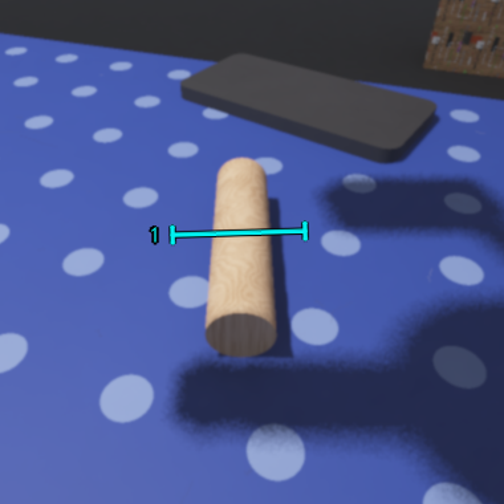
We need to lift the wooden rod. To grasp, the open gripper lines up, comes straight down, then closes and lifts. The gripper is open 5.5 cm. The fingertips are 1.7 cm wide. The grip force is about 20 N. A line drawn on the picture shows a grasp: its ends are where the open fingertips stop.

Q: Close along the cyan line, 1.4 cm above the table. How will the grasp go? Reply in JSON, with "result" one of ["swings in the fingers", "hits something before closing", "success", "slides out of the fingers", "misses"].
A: {"result": "success"}
